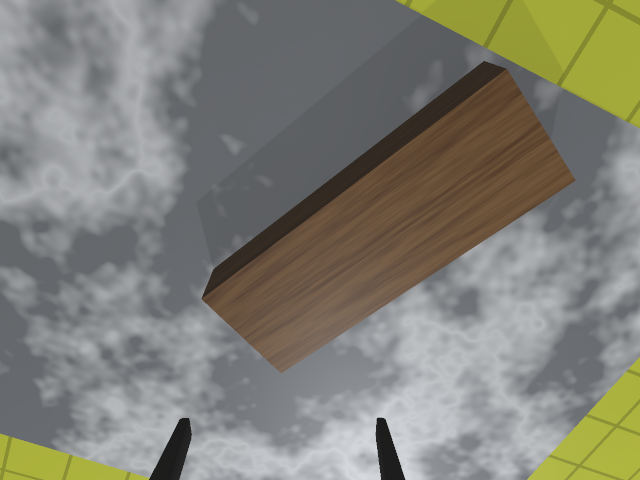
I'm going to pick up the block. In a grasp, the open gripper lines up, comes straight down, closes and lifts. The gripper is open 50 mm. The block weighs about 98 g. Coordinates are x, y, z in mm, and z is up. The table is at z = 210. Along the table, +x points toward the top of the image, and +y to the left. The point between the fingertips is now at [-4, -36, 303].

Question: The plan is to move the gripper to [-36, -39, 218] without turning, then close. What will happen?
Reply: It slips out as the fingers close.

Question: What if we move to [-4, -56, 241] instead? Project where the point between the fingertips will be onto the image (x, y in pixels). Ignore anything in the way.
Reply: [346, 302]

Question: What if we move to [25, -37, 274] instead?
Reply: [288, 279]
